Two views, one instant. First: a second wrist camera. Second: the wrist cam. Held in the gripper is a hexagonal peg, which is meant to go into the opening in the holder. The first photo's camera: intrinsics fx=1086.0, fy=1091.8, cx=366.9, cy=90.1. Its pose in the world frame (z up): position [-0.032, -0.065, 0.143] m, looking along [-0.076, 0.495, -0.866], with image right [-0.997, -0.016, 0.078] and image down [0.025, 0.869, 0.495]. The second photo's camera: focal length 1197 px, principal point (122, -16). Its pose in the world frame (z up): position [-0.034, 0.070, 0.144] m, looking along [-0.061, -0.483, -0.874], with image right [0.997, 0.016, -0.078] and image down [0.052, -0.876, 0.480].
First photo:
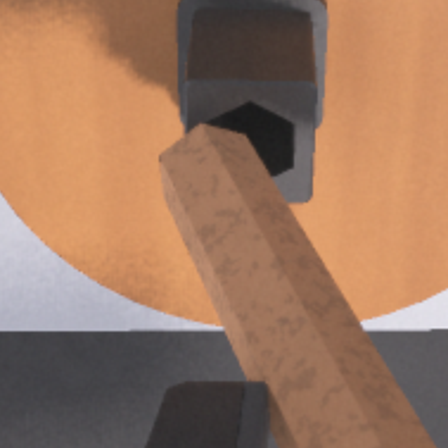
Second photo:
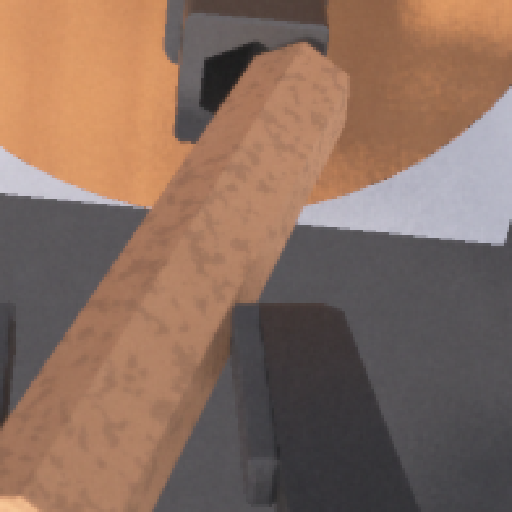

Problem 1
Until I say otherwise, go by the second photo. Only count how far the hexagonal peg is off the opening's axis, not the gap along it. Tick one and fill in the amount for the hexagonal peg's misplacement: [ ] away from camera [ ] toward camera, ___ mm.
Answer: Toward camera, 0.7 mm

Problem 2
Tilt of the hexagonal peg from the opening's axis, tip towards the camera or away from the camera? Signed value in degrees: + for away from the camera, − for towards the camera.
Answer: 4

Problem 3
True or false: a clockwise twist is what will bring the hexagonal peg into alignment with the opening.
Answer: True

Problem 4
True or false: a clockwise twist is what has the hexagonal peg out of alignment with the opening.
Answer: False

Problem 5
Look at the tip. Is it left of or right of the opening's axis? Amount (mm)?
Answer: Right, 5.2 mm

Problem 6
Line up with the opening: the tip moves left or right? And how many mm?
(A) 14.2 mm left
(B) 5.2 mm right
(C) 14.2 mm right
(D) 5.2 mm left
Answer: D
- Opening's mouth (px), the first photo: (249, 145)
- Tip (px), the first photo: (204, 166)
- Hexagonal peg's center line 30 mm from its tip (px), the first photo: (301, 347)
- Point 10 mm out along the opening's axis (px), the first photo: (248, 197)
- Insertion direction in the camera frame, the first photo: [-0.08, -0.49, 0.87]
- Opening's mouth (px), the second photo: (249, 87)
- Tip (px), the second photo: (300, 89)
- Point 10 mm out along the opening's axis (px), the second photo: (250, 145)
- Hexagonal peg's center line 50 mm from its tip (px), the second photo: (90, 447)
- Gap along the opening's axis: 1.9 mm
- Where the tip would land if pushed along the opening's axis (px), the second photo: (299, 79)
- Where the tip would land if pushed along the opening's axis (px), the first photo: (205, 156)
